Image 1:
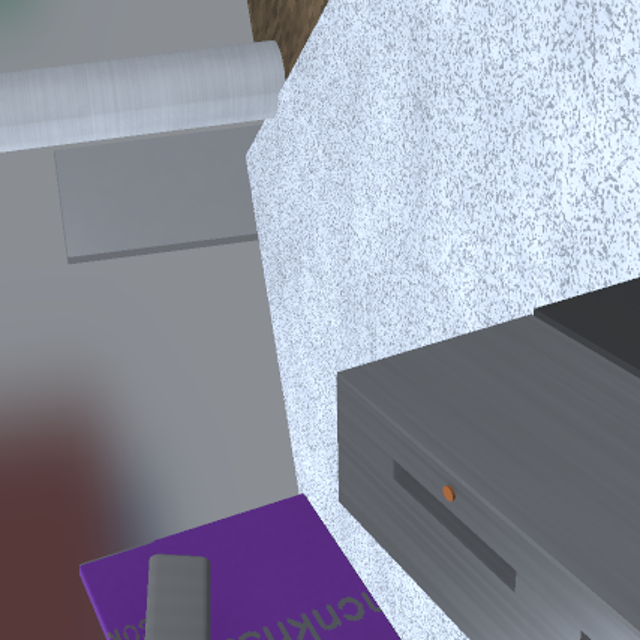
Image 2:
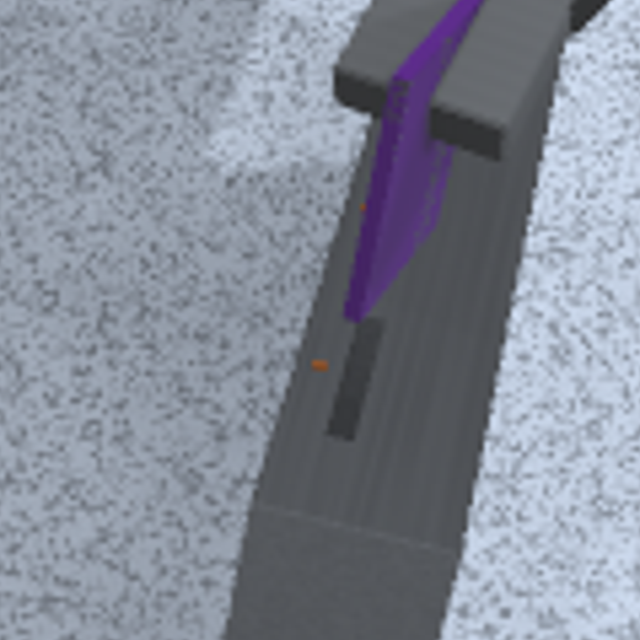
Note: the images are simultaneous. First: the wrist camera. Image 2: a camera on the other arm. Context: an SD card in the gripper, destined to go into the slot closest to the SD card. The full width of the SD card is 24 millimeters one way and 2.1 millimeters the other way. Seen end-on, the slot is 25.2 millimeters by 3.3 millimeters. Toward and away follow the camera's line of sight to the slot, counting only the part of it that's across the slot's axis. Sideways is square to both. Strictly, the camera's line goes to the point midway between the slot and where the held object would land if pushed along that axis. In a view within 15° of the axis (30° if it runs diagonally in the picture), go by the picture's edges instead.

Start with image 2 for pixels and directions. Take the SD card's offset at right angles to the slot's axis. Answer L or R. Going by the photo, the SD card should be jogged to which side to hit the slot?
L
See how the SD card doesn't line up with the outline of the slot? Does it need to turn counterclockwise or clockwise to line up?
counterclockwise
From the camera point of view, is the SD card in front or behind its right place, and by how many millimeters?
Behind, 0.7 mm
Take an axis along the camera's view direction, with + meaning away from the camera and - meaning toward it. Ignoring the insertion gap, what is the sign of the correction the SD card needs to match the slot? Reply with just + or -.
-
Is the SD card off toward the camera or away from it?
away
